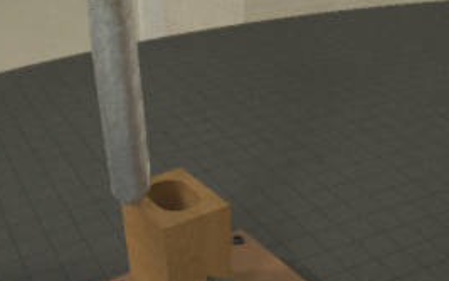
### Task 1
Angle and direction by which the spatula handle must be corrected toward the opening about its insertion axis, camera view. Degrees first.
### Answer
33° counterclockwise
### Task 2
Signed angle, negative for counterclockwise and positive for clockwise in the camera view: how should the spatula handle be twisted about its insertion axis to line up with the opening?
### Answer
-33°
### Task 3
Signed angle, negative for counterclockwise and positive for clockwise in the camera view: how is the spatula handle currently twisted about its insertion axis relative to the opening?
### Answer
33°
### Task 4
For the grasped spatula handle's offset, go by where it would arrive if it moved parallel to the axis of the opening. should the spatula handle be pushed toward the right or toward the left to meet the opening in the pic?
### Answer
toward the right
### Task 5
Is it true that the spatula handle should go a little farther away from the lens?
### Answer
Yes
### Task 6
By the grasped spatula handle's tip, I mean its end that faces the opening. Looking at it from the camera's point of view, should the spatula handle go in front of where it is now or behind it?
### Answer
behind
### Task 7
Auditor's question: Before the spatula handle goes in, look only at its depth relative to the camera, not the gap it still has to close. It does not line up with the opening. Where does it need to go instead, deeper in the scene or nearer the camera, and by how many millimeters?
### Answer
Deeper in the scene, 7 mm
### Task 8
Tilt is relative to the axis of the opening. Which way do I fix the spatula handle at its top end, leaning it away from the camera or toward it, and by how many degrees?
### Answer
Away from the camera, 4°
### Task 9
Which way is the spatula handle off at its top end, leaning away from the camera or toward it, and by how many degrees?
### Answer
Toward the camera, 4°
